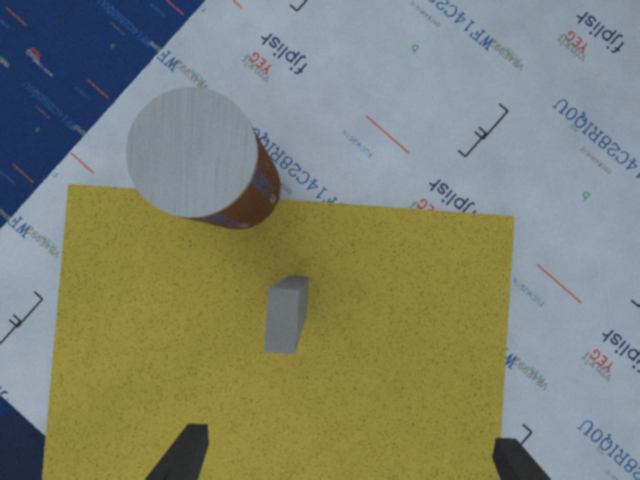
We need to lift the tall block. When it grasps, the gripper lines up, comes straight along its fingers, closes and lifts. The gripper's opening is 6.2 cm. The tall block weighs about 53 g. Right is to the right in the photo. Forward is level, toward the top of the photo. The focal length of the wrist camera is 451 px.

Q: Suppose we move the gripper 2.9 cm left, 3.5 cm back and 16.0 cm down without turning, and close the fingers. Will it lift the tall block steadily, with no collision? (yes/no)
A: no

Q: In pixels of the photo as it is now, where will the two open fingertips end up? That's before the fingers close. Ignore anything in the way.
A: [231, 382] and [339, 387]

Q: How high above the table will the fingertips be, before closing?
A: 8.6 cm
